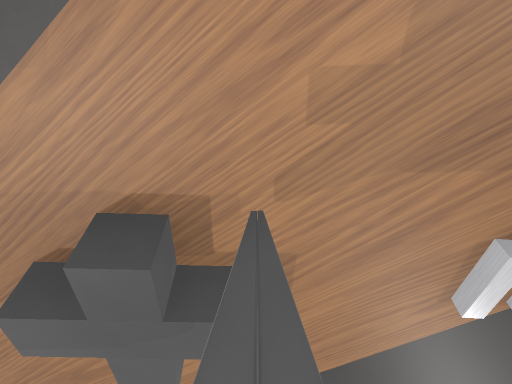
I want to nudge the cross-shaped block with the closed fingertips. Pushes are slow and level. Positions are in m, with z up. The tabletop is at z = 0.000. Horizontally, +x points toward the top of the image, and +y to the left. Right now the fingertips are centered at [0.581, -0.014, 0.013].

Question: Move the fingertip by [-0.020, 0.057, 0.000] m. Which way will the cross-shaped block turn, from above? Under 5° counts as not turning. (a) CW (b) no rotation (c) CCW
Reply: c

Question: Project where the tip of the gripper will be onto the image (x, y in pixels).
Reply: [113, 257]

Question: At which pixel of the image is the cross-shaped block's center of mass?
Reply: [142, 310]

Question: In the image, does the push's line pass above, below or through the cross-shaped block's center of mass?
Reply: Above it

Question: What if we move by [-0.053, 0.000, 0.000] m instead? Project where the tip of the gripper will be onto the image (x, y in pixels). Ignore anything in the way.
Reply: [257, 307]

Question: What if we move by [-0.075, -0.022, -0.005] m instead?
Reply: [300, 324]
